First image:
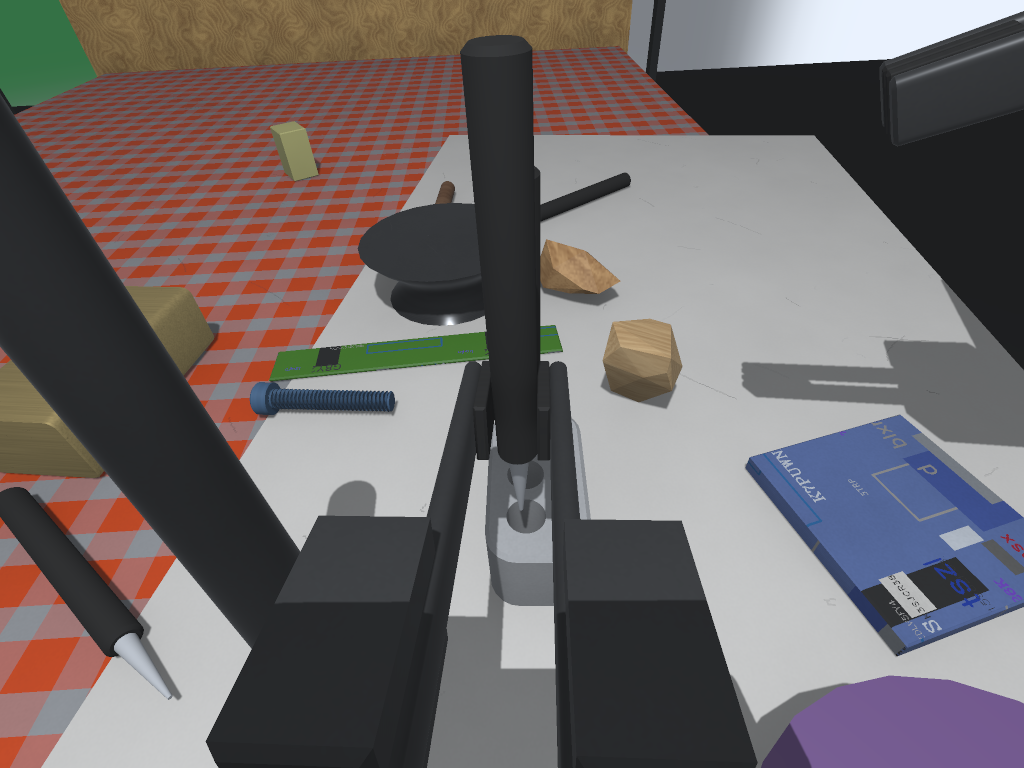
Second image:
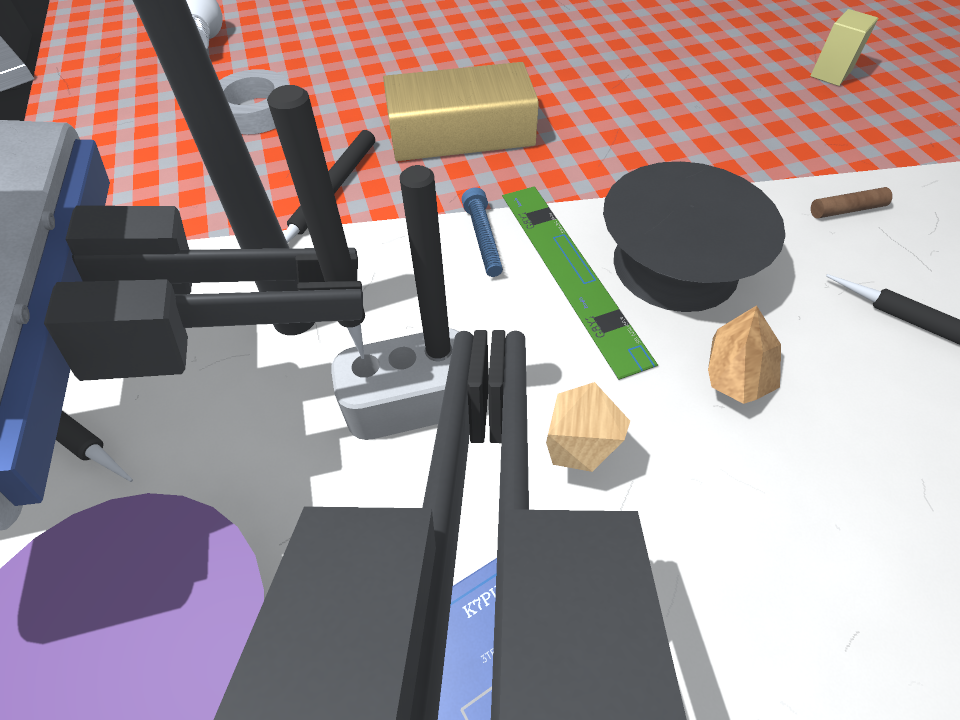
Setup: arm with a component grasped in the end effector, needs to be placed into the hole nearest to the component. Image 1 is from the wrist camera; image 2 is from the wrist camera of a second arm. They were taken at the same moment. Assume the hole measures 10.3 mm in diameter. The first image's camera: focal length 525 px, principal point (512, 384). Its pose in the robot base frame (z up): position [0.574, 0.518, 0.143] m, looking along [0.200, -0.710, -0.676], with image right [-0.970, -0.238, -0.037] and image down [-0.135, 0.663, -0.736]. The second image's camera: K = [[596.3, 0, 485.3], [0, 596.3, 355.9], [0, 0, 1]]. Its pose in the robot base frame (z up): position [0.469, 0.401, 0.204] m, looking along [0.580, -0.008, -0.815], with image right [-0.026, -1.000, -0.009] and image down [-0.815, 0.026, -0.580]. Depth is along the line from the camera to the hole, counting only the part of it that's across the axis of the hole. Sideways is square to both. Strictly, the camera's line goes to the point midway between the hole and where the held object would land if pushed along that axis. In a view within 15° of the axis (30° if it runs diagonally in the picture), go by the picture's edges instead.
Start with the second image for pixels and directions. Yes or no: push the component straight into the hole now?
Yes. It's lined up and straight, so push it straight in.
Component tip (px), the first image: (521, 508)
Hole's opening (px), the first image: (526, 516)
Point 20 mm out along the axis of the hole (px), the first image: (524, 467)
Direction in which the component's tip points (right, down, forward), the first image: [0.04, 0.74, 0.67]
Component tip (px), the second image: (363, 357)
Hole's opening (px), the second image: (365, 365)
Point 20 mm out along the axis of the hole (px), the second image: (355, 332)
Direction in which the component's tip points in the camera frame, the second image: [0.00, 0.59, 0.81]
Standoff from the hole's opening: 3.6 mm
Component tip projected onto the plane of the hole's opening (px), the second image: (364, 363)
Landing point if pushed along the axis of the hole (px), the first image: (521, 516)
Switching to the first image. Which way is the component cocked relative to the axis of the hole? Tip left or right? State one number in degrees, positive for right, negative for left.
0
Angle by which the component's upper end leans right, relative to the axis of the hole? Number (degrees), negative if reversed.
0
